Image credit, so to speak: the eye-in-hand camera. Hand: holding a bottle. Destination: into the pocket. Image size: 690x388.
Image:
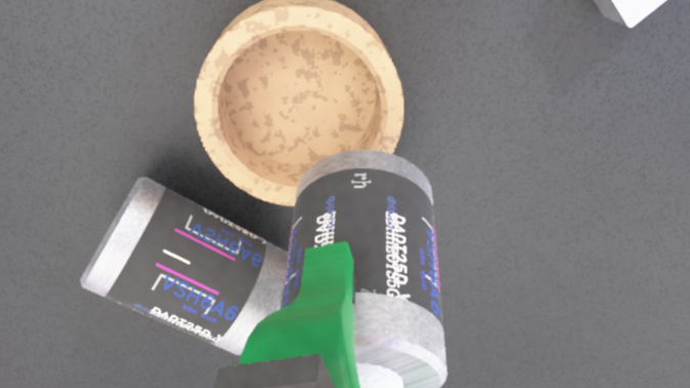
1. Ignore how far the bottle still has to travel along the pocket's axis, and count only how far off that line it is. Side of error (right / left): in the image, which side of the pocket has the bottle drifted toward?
Right

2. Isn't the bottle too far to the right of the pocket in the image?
Yes

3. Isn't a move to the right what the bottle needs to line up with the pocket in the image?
No

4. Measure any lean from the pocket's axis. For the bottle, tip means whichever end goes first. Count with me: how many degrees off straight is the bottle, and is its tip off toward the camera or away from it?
18 degrees, toward the camera.

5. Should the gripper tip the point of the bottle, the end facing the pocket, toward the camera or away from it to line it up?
Away from it

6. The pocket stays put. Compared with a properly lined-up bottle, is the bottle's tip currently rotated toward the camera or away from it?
The tip is rotated 18° toward the camera.

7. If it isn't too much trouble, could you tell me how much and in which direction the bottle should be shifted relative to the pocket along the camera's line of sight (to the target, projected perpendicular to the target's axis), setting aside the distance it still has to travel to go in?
28.2 mm toward the camera

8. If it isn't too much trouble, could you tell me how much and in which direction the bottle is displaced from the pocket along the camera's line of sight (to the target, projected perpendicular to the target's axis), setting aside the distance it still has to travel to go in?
28.2 mm away from the camera

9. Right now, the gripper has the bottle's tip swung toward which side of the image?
Right

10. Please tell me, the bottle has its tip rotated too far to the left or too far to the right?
Too far to the right.
